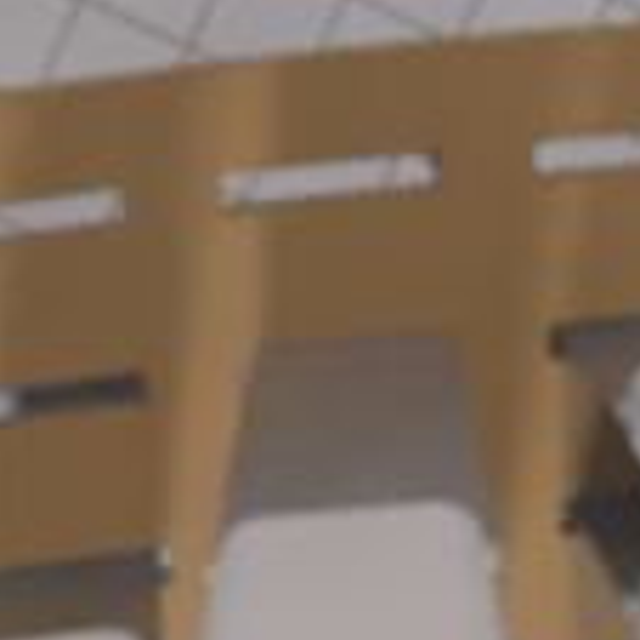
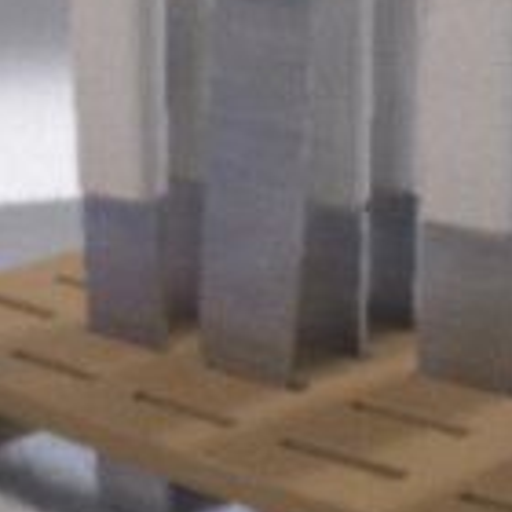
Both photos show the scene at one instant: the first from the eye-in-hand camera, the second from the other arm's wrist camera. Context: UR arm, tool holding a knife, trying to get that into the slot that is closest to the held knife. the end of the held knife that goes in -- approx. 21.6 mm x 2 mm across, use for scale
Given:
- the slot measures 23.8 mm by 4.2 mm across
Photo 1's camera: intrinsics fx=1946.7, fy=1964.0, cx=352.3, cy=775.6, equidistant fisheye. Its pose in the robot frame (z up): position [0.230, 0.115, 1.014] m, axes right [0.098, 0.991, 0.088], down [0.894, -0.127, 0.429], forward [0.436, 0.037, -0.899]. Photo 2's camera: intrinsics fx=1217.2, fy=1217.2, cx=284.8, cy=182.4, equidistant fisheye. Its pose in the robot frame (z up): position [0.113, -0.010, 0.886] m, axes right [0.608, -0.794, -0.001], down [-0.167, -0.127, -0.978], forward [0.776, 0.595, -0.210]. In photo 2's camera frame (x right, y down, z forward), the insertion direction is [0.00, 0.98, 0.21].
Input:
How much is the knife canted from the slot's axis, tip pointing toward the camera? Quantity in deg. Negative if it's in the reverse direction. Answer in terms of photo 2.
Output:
-3
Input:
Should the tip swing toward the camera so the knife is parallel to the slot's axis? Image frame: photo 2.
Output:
Yes
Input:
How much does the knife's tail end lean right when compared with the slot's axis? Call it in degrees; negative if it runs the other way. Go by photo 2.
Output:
+4
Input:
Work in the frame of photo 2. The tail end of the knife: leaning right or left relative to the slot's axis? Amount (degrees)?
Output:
Right, 4°
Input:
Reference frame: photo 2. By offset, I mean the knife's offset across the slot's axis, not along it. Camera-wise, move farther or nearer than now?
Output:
Farther
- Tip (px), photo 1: (352, 339)
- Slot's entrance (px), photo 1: (349, 366)
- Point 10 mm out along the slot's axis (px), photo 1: (357, 388)
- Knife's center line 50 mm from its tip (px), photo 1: (352, 472)
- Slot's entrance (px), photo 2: (255, 374)
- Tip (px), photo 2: (242, 373)
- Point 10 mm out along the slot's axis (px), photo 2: (255, 325)
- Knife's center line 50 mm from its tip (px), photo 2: (258, 116)
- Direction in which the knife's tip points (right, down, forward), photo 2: [-0.07, 0.96, 0.26]
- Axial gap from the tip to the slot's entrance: 1.1 mm
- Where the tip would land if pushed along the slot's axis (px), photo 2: (242, 378)
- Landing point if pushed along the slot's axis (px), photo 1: (351, 337)
